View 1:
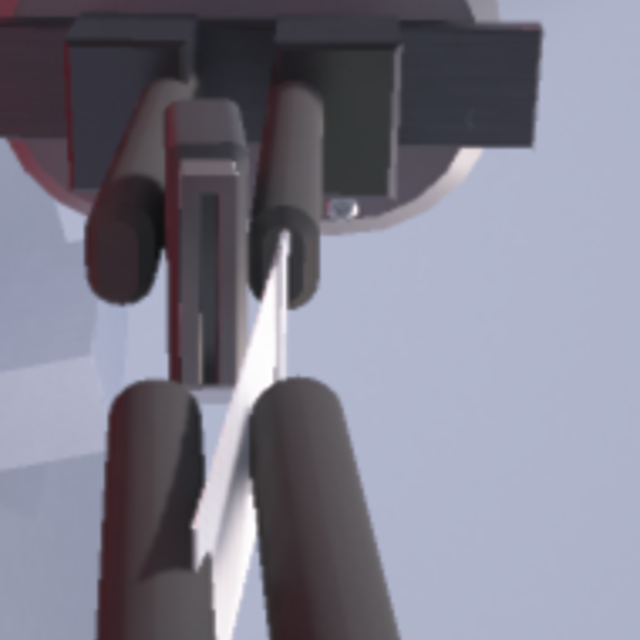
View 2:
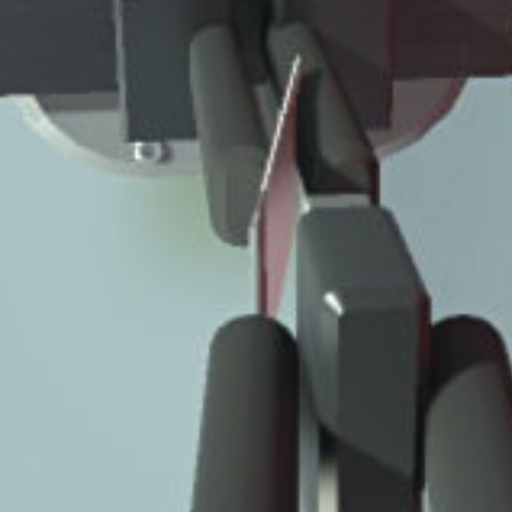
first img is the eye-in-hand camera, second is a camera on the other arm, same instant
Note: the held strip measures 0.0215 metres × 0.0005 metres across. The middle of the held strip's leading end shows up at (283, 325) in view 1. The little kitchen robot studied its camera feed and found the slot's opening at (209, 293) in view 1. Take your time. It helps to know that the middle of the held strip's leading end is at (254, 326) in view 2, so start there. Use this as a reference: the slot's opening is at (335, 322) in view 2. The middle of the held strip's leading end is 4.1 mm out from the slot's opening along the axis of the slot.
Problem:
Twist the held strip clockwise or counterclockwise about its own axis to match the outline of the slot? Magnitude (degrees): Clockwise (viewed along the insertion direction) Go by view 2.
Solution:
0°

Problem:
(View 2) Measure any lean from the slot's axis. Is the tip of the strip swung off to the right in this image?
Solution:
No.

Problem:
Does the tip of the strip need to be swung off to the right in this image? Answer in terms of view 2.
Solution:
Yes.
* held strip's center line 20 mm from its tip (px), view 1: (259, 414)
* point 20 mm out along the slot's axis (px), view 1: (216, 377)
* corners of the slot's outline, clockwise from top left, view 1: (200, 194), (216, 194), (217, 386), (201, 386)
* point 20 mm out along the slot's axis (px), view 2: (310, 239)
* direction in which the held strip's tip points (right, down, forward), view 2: [-0.08, 0.39, -0.92]
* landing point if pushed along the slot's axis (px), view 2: (257, 345)
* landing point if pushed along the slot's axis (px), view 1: (280, 309)

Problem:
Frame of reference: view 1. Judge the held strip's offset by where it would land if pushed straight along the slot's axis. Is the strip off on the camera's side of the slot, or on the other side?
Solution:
the other side

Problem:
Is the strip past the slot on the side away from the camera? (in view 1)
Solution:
Yes
